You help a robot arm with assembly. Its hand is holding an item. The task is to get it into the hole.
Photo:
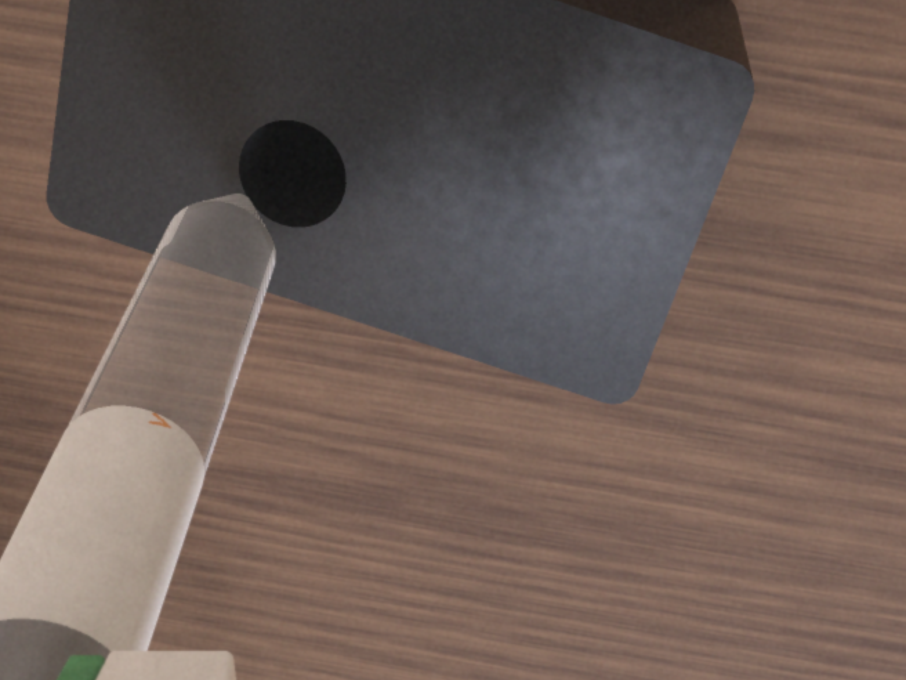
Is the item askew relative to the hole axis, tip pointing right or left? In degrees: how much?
6° left
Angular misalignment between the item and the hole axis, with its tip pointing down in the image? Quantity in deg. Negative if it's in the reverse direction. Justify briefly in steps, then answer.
Tip at (239, 205)
50 mm back along its center line: (116, 502)
If it were straight, that would be at (22, 413)
The difference has a component of 93.1 px down in the image
At about 11.78 px/mm, that's 93.1 / 11.78 = 7.9 mm
Its back end leans asin(7.9 / 50) = 9° that way, so its tip points up in the image
Answer: -9
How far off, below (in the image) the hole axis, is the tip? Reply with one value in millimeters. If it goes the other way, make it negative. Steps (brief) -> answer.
Tip at (239, 205), hole at (292, 174)
Gap along the axis ≈ 2.7 mm
Pushed straight in, it lands at (246, 197)
Its miss has a component of 24.7 px down in the image
Scale that way ≈ 8.8 px/mm
Offset = 24.7 / 8.8 = 2.8 mm
Answer: 2.8
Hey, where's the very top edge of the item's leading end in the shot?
(237, 193)
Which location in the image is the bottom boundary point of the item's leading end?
(241, 216)
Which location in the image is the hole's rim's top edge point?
(287, 120)
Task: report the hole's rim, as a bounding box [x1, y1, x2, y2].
[238, 120, 346, 227]
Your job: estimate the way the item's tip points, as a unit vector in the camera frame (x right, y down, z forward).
[0.00, -0.59, 0.81]
